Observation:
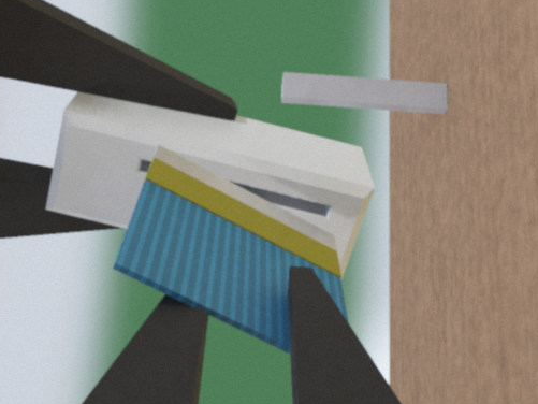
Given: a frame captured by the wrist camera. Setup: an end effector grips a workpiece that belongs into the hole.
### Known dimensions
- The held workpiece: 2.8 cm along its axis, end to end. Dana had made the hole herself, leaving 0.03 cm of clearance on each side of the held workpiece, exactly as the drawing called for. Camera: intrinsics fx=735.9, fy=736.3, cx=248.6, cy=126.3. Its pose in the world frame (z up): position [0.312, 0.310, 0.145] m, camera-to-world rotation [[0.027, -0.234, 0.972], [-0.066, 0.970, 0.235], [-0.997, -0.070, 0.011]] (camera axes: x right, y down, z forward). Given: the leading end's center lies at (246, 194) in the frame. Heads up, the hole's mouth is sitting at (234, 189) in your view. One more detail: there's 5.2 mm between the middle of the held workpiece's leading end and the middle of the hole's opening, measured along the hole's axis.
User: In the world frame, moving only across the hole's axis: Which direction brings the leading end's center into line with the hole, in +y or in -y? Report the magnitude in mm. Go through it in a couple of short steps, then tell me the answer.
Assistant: Move right ≈ -1.6 mm, along [0.02, 0.01, -1.00]
Move away from the camera ≈ 1.9 mm, along [0.13, 0.99, 0.01]
y: -1.6 × 0.01 + 1.9 × 0.99 = 1.9 mm
Answer: +y, 1.9 mm
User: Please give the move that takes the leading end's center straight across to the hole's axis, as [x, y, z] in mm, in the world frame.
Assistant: [0.2, 1.9, 1.6]
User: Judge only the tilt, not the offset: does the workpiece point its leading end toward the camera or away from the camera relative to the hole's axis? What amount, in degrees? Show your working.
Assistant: If it were straight, the workpiece would be seen about 26° from end-on
It's seen about 26° from end-on
Its back end leans 26 - 26 = 0°
Answer: 0°
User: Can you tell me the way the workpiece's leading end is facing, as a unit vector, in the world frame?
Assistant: [0.99, -0.13, 0.01]
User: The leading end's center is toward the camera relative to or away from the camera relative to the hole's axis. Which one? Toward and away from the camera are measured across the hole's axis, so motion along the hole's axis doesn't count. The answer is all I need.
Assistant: toward
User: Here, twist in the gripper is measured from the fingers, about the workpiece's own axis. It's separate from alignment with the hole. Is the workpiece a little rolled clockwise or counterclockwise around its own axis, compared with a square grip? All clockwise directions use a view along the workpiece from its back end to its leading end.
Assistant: clockwise
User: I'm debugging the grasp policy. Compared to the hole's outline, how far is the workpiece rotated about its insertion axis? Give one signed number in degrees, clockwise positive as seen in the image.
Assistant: 15°
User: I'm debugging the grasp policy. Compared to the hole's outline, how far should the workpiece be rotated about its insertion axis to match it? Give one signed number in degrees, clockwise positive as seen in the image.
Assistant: -15°
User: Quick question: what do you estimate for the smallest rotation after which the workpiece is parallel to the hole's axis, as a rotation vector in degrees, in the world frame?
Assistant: [0, 0, 0]
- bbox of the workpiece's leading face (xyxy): [155, 144, 334, 241]
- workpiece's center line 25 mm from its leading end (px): (240, 308)
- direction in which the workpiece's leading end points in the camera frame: [0.02, -0.36, 0.93]
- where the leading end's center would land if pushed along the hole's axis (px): (247, 177)
